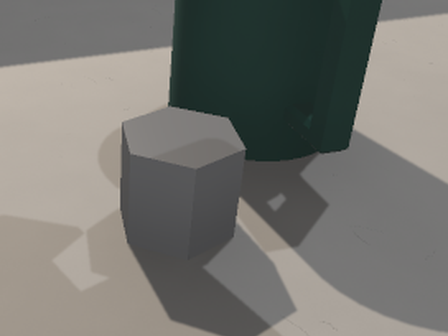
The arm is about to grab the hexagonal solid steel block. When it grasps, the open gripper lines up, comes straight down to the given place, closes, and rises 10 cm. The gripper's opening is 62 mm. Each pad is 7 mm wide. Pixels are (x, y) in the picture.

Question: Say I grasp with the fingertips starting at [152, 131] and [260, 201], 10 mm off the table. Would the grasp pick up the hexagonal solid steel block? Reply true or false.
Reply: false
